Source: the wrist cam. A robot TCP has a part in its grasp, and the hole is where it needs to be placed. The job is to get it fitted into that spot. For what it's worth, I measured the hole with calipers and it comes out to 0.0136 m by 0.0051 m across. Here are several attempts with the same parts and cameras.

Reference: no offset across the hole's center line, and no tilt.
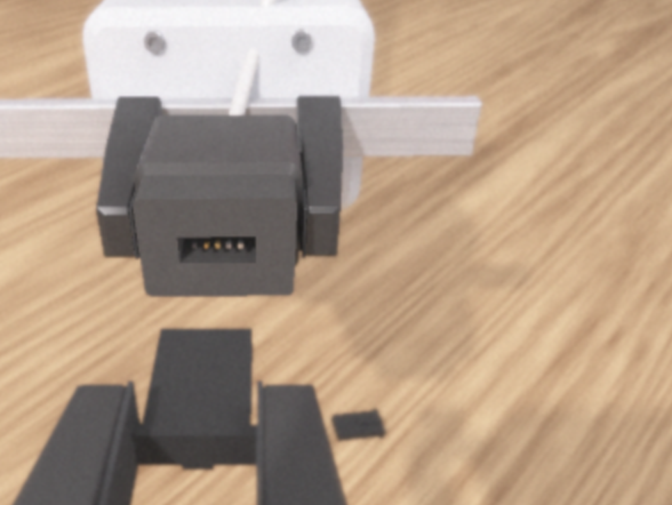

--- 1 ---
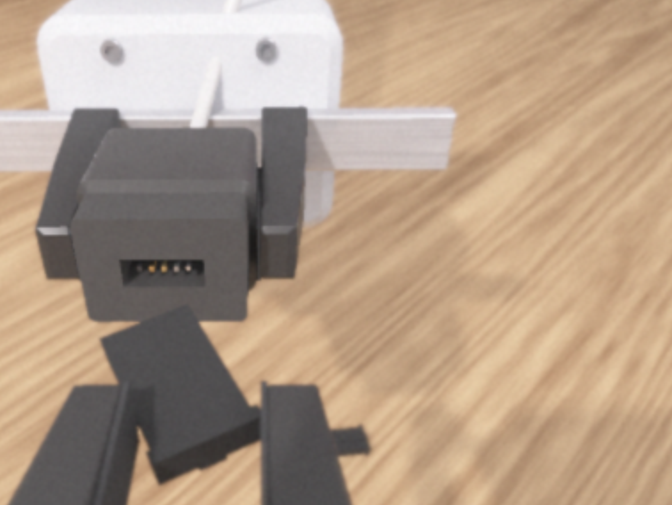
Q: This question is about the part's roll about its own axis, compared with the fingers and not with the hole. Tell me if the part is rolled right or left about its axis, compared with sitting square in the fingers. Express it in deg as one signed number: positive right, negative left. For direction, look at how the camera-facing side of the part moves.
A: -4
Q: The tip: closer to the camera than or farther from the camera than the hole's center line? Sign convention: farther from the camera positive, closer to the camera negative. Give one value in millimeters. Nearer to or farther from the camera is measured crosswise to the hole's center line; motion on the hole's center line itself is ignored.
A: -1.7
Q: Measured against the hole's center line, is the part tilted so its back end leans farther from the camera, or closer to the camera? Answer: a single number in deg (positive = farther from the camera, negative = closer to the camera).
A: 3
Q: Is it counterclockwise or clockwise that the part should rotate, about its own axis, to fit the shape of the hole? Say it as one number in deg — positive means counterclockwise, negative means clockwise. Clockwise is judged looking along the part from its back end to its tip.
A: -6
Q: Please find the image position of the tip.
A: (146, 330)

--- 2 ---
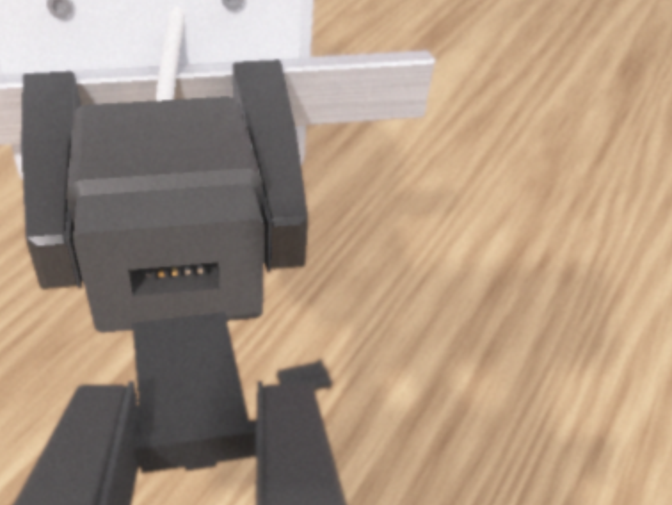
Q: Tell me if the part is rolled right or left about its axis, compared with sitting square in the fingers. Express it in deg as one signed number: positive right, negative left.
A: 1
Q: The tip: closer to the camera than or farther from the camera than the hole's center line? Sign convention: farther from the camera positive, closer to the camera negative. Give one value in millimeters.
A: 0.0
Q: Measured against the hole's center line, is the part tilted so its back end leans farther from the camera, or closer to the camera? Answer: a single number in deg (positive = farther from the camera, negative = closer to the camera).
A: 0
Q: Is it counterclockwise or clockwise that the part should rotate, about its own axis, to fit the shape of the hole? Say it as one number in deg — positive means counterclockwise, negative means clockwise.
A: 0
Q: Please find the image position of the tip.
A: (179, 328)

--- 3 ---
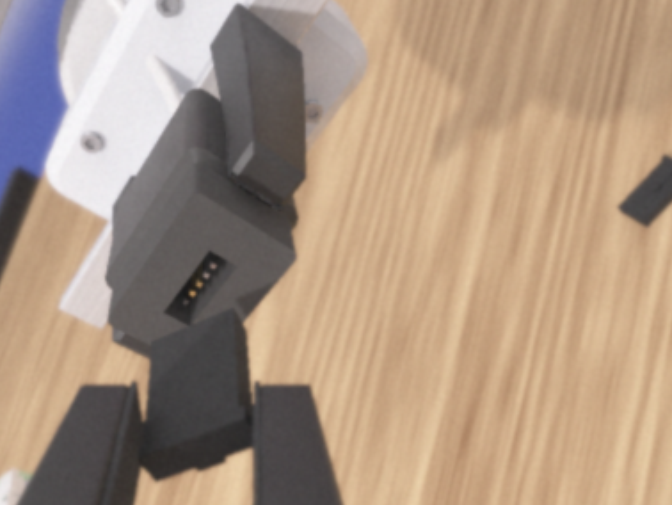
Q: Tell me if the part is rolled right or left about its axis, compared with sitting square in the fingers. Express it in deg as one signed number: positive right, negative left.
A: -24
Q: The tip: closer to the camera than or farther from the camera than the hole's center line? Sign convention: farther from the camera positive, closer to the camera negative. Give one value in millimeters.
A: -0.1
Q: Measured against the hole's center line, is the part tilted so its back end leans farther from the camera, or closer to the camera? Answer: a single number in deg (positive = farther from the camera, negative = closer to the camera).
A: 0
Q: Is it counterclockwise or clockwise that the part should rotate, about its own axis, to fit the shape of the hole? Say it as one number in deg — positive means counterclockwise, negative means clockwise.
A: 30
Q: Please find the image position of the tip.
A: (199, 334)

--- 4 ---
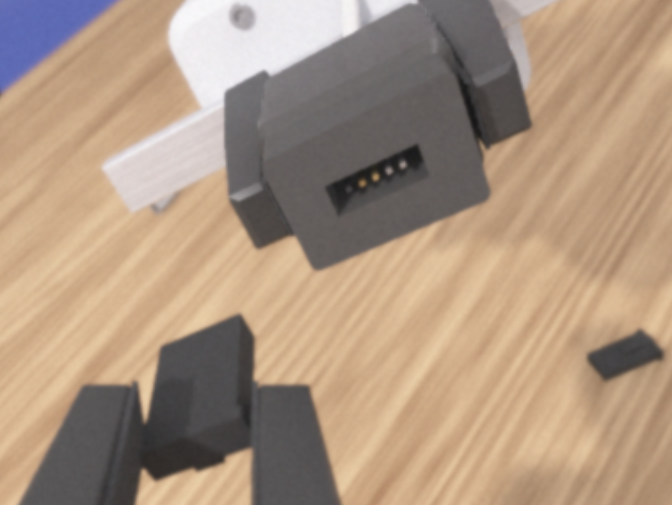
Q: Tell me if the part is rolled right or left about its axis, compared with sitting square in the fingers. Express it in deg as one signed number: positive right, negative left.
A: -26
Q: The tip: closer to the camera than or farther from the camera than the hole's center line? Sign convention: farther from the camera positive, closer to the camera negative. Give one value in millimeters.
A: 18.8
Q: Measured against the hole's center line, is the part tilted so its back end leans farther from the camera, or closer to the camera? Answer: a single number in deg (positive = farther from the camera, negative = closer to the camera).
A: 1
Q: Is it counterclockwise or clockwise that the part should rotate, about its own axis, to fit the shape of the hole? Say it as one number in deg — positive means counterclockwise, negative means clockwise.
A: 1
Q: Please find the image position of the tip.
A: (207, 339)

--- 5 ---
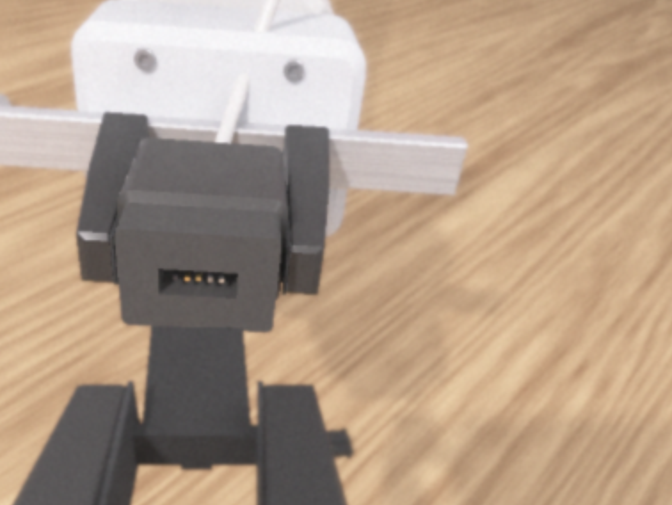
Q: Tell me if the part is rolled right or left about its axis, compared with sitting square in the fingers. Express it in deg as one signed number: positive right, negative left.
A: 4
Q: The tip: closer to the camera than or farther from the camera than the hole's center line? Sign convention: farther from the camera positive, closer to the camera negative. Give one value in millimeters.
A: -4.1
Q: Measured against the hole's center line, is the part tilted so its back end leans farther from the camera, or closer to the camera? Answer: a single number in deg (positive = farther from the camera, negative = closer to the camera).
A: 0
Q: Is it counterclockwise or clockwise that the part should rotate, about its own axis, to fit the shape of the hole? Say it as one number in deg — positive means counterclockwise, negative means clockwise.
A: 0
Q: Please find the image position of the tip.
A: (197, 338)

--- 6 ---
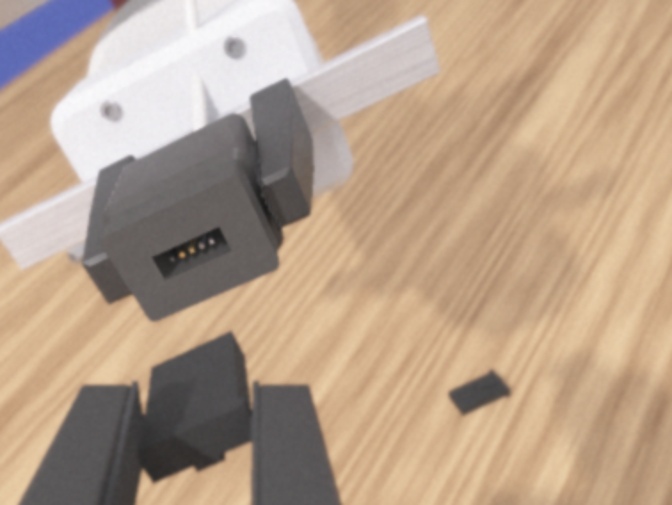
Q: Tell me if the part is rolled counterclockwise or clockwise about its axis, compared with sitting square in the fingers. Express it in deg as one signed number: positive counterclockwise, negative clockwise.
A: 24
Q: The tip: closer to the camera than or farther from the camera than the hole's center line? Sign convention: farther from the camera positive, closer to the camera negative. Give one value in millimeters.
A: 3.0
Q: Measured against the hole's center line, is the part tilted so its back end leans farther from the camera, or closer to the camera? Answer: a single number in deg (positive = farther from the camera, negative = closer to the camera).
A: -7
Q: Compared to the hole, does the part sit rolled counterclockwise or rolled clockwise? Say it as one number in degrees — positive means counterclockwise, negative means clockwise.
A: 0
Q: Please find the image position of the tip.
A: (198, 360)

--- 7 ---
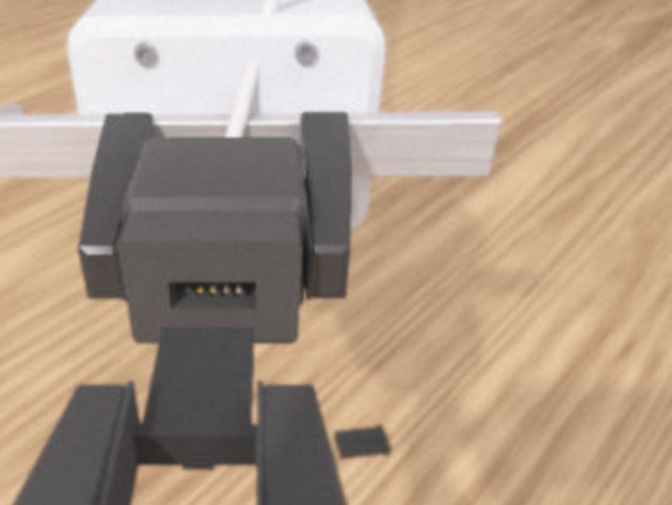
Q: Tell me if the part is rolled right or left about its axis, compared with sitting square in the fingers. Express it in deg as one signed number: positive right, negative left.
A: 0
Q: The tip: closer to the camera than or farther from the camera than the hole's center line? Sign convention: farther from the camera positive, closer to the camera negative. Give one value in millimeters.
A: 0.0
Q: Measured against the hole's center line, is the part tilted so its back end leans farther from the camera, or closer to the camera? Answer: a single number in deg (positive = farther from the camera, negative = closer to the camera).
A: 0
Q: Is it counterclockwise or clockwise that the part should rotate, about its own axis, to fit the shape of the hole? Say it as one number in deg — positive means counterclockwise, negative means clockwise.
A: 0
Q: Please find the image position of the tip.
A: (209, 338)
